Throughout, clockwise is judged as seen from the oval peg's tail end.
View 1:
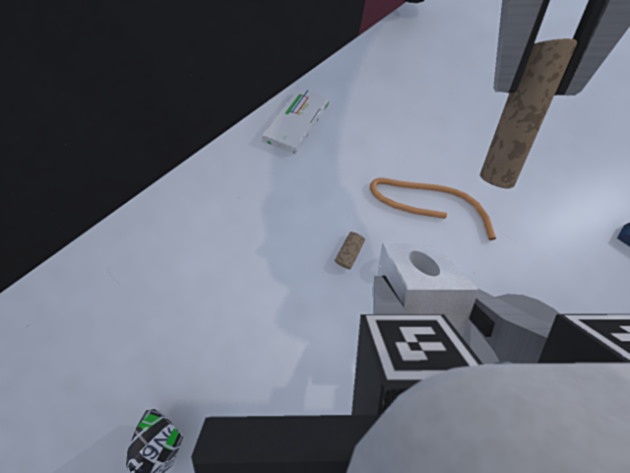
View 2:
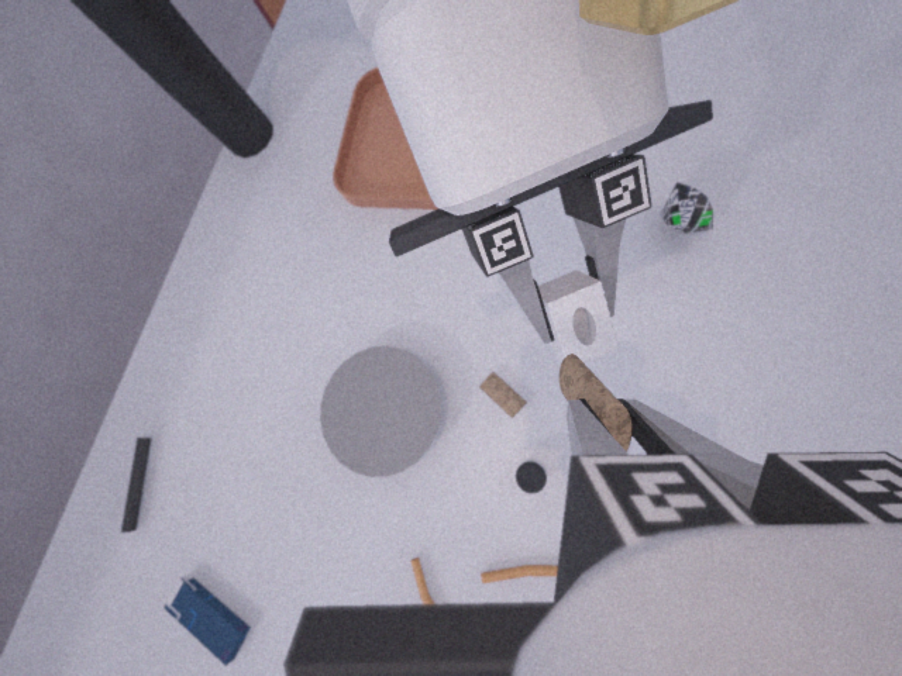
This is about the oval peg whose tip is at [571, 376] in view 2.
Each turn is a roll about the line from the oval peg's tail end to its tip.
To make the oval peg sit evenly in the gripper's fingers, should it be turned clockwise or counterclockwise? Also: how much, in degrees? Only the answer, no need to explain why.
clockwise, 7°
